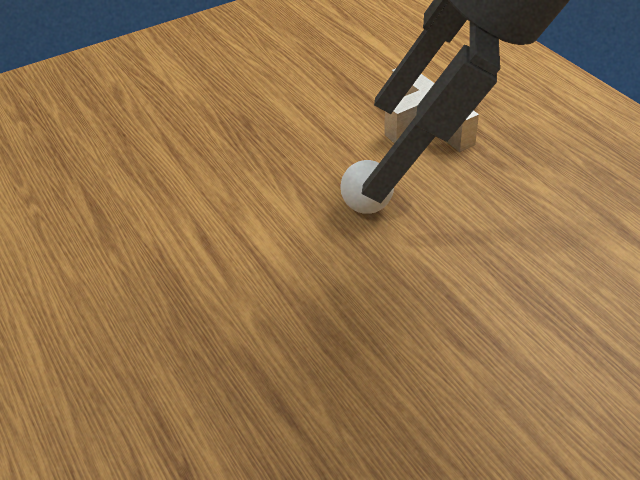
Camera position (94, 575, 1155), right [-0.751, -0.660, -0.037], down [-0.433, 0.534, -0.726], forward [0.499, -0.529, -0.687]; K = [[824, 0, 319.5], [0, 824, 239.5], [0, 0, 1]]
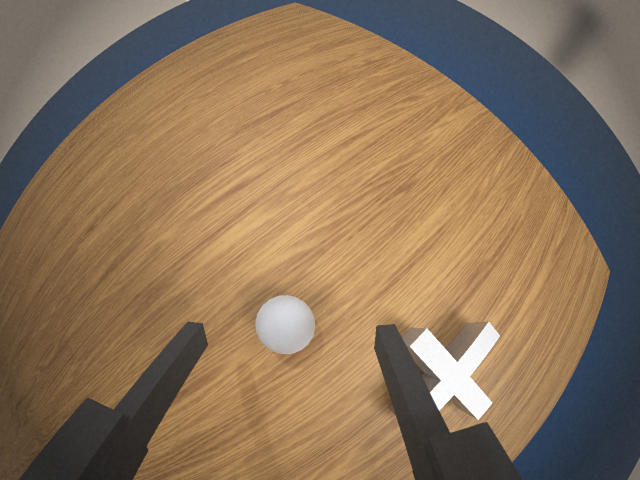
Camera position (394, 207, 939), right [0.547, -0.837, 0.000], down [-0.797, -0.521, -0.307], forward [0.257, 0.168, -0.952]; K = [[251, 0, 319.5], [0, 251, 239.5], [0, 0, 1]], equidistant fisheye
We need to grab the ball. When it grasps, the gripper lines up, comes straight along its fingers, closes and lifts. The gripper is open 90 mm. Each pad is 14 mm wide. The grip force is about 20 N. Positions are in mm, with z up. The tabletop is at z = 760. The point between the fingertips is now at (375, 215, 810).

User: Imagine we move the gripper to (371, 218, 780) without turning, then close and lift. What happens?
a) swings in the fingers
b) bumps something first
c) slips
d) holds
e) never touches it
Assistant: d

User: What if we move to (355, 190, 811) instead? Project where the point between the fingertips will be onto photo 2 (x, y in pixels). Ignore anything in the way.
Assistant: (306, 396)

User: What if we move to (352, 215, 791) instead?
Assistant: (269, 367)

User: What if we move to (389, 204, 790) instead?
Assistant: (319, 327)

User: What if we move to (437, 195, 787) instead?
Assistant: (374, 269)
